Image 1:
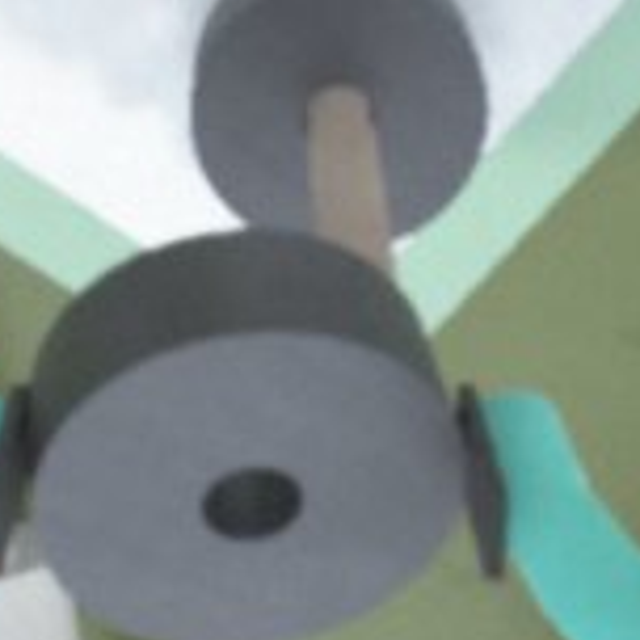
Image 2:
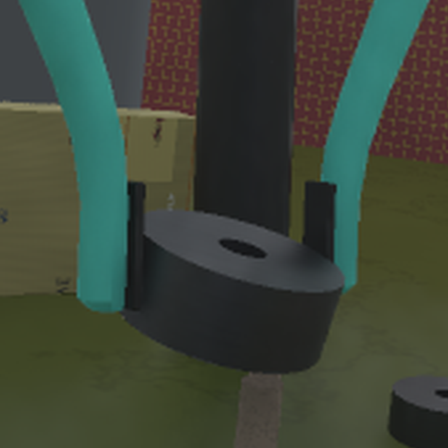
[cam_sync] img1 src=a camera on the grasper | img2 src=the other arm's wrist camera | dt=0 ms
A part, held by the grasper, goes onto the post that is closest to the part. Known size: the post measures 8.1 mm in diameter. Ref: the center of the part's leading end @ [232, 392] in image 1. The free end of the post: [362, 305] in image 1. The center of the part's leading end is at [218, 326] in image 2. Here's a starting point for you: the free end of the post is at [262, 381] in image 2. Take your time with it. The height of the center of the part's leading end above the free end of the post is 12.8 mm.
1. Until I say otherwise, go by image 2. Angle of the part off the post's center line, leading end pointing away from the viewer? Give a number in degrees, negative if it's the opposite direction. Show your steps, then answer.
If it were straight, the part would be seen about 74° from end-on
It's seen about 71° from end-on
Its rear end leans 74 - 71 = 3° toward the viewer, so its leading end points away from the viewer
Final answer: 3
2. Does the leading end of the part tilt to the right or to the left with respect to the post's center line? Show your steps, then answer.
Leading end at [218, 326]
10 mm back along its center line: [234, 275]
If it were straight, that would be at [224, 272]
The difference has a component of 10.5 px to the right
At about 5.54 px/mm, that's 10.5 / 5.54 = 1.9 mm
Its rear end leans asin(1.9 / 10) = 11° that way, so its leading end points to the left
Final answer: left
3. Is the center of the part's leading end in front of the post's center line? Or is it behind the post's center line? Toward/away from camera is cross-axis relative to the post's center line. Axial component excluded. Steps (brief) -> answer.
Image 2: leading end at [218, 326], post at [262, 381]
Image 1: leading end at [232, 392], post at [362, 305]
Let g be the gap along the axis, d the offset away from image 2's camera, and s the offset to the right in image 2
s ≈ -9.3 mm
In image 2 it looks 9.0 mm out along the axis: 0.95 g + 0.32 d + 0.01 s = 9.0
In image 1 it looks 6.7 mm out along the axis: 0.49 g - 0.63 d + 0.6 s = 6.7
Solving: g = 12.8 mm, d = -9.5 mm
Final answer: in front
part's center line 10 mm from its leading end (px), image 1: [245, 463]
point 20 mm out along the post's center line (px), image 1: [376, 411]
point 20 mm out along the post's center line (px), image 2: [274, 280]
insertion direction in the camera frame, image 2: [-0.11, 0.99, 0.09]
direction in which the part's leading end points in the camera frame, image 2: [-0.30, 0.94, 0.13]
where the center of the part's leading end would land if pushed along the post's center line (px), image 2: [211, 393]
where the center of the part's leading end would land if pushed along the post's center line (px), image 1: [233, 326]
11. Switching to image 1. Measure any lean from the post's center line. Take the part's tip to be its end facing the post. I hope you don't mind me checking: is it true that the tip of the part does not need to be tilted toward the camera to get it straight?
Yes
